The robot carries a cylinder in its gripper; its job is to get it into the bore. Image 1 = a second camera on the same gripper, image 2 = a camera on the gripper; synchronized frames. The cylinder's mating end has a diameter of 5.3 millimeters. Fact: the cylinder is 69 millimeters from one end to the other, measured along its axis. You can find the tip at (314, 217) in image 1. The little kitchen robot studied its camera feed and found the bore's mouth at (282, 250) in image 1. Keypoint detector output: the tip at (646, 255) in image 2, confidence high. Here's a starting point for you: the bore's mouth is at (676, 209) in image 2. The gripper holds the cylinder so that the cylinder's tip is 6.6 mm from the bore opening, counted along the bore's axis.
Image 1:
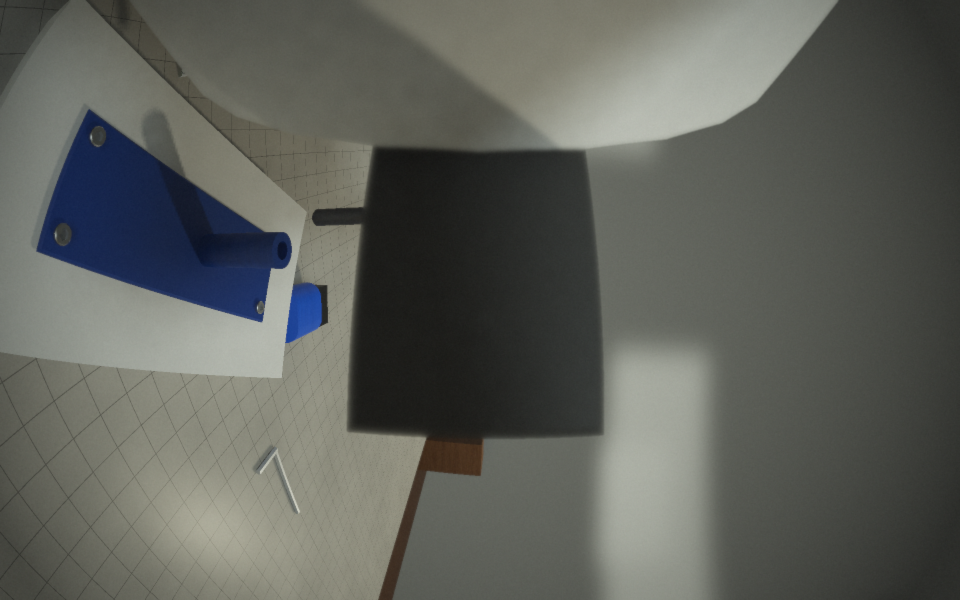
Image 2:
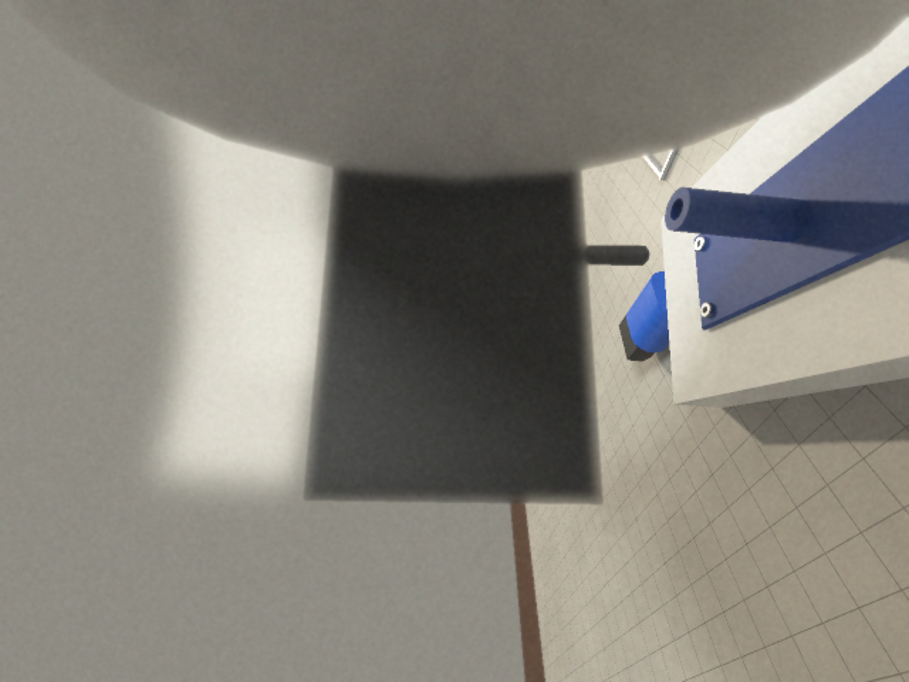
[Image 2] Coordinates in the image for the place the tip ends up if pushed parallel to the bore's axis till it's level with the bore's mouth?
(670, 258)
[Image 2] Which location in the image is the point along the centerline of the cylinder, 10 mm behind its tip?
(608, 255)
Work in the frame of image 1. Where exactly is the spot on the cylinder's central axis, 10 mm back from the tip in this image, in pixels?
(344, 216)
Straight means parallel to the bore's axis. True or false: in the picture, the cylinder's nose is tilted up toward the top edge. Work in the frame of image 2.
True
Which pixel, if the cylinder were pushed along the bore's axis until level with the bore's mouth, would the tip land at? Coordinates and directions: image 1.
(296, 218)
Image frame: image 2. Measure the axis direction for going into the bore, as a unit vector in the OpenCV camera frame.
[1.00, 0.08, 0.05]
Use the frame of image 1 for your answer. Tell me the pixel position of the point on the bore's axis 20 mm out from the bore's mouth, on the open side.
(341, 251)
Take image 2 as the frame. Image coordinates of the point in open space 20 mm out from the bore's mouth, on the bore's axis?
(602, 201)
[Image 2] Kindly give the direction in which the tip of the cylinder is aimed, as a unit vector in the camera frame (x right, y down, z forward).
[1.00, 0.01, 0.00]
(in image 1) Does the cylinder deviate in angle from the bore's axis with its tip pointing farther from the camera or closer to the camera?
Closer
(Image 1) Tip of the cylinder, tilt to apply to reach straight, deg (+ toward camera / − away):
-4.7°
